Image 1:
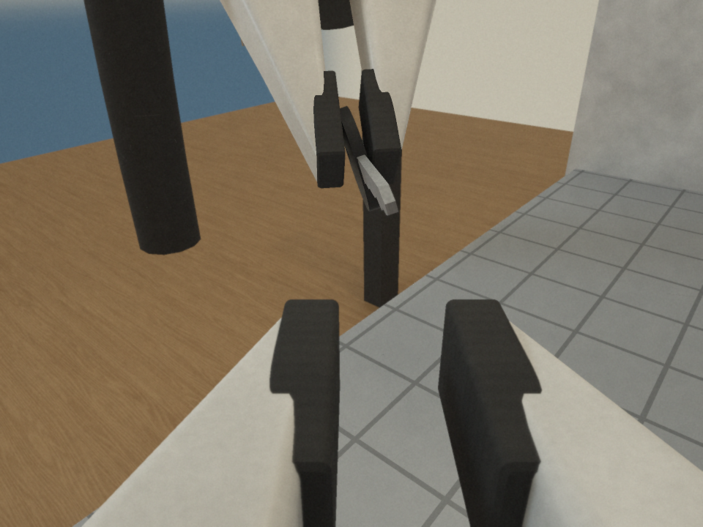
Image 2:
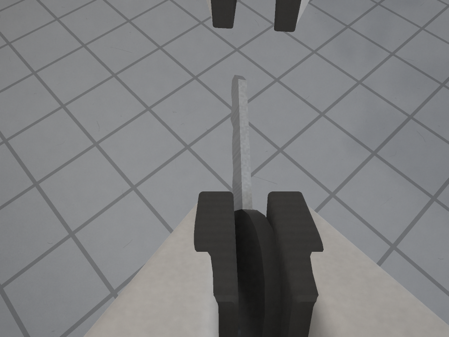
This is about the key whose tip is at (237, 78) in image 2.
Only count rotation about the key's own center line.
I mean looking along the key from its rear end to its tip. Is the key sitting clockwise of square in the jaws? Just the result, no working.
Yes

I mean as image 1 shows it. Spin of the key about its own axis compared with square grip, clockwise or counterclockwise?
Counterclockwise

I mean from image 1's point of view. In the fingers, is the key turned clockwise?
No

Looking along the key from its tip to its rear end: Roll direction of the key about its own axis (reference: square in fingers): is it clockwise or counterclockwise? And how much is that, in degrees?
Counterclockwise, 15°
